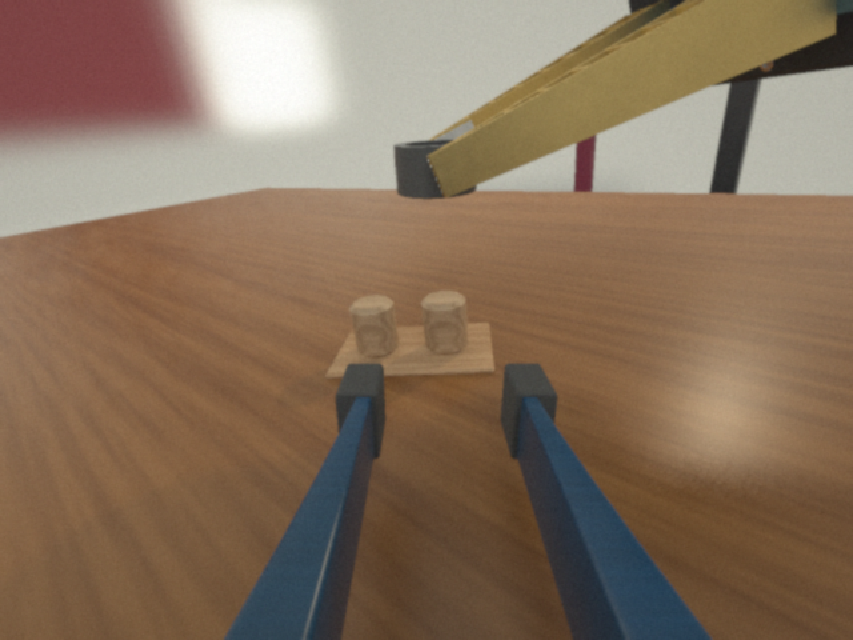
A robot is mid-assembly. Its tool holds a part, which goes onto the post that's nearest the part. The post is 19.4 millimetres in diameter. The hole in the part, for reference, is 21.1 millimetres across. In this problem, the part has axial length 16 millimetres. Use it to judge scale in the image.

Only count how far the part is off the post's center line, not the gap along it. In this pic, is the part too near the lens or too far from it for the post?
Too near
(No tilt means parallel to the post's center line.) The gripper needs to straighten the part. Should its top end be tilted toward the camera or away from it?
away
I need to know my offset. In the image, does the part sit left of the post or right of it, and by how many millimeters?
Right of it, 1.4 mm
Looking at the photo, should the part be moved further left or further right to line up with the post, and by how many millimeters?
Further left, 1.4 mm
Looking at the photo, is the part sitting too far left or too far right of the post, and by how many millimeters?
Too far right, 1.4 mm
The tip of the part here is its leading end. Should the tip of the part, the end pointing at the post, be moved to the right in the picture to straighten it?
Yes
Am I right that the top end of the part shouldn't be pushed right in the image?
Yes
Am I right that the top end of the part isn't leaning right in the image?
No
